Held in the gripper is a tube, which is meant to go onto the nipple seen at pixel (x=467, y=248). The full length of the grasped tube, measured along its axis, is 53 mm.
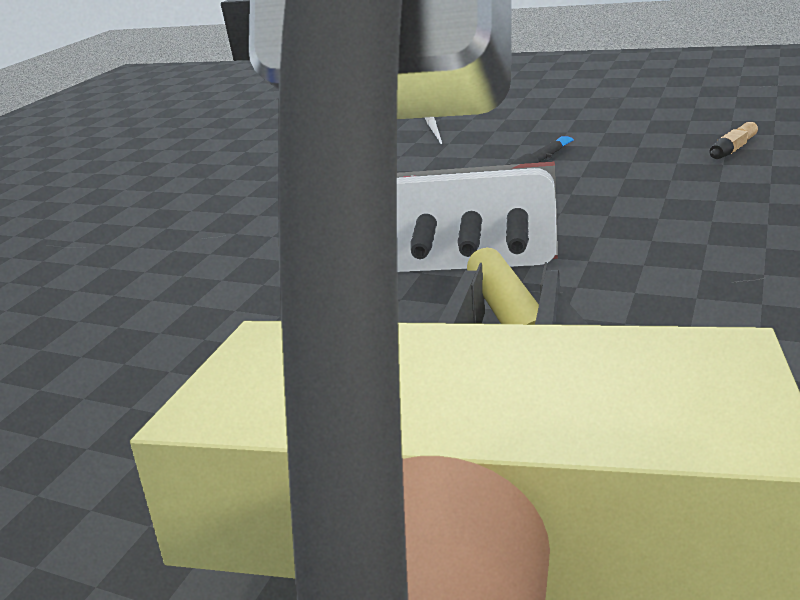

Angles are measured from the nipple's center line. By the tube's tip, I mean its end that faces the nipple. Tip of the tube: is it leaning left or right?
Left.
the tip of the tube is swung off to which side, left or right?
left
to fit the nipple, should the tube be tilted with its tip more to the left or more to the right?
right
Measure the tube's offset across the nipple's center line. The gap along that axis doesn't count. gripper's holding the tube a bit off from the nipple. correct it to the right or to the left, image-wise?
to the left
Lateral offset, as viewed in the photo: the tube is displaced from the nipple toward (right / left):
Right
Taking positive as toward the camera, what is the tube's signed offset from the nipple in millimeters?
+8 mm
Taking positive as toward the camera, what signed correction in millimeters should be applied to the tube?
-8 mm
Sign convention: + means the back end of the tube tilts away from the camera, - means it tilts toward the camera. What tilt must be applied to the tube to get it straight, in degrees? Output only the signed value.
+4
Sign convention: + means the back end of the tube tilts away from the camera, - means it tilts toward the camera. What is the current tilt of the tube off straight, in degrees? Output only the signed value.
-4
